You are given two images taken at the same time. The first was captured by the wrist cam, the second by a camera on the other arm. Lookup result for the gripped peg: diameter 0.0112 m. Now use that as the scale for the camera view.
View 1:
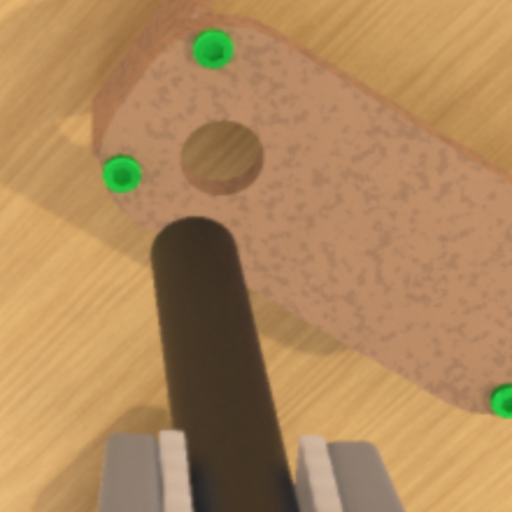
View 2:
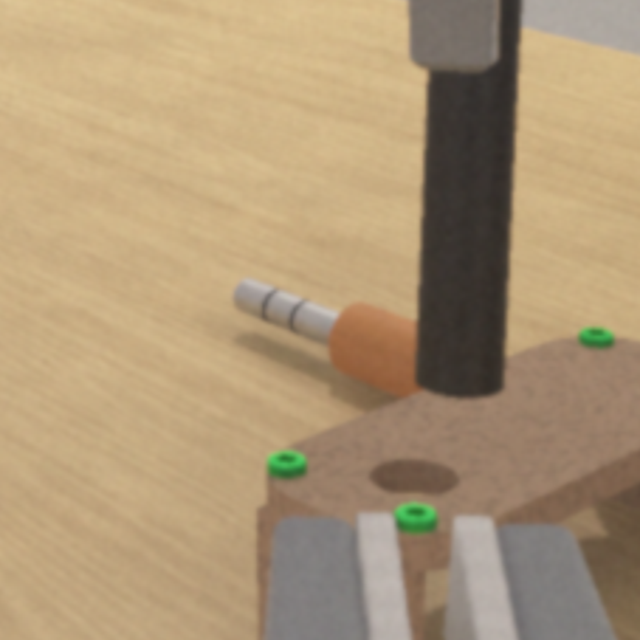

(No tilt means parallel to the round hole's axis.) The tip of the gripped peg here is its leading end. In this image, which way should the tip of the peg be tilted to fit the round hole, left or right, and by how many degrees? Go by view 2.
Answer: Right, 2 degrees
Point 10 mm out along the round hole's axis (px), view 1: (228, 192)
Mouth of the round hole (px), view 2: (414, 477)

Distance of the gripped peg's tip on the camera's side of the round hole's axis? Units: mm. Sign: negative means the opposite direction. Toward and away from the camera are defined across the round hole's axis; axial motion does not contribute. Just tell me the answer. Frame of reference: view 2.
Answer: +5.4

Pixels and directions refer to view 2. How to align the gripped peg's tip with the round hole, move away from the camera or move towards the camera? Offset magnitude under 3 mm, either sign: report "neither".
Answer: Away
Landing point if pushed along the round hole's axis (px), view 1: (186, 198)
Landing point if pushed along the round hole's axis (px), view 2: (458, 497)
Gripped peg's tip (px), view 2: (459, 382)
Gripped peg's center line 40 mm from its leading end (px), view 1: (232, 464)
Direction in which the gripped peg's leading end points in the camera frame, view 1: [0.00, -0.38, 0.93]

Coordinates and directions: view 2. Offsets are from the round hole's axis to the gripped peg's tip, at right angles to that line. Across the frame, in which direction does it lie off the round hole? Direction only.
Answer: right

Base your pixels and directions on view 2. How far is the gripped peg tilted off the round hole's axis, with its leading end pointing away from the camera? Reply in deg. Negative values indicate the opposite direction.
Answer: -1

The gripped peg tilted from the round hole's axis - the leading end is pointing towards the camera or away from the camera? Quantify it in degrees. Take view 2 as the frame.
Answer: Towards, 1°
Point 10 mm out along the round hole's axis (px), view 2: (414, 403)
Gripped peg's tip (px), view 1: (193, 254)
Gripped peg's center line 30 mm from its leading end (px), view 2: (469, 147)
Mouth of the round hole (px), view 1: (222, 158)

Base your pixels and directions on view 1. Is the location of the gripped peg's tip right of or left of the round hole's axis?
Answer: Left

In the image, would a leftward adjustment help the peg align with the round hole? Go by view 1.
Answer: No
